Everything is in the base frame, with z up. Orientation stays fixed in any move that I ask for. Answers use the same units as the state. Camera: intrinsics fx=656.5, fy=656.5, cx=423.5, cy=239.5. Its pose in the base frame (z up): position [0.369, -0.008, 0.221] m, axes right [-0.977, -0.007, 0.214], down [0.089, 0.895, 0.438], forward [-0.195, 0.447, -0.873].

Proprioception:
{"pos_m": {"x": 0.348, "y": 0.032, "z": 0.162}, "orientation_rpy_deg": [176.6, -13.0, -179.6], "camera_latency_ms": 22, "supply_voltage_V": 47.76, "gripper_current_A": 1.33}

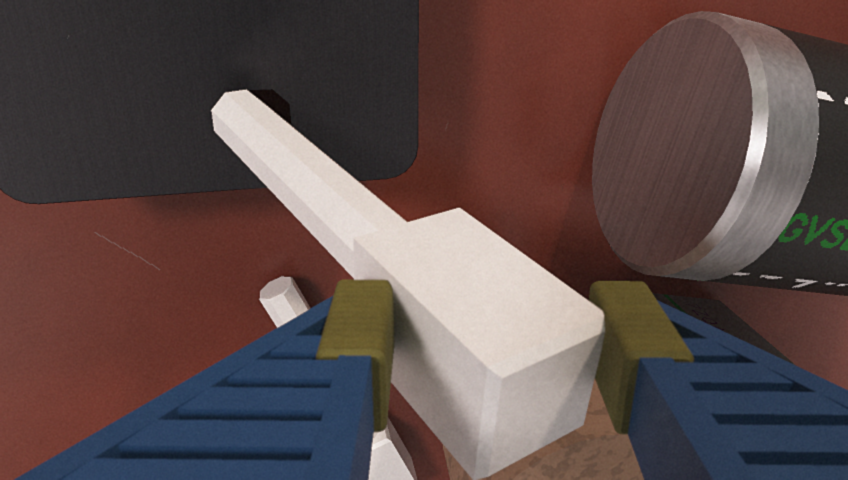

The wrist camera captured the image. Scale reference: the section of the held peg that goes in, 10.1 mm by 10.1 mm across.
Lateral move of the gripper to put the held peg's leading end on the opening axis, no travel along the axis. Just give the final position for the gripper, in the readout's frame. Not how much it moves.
{"x": 0.343, "y": 0.035, "z": 0.162}
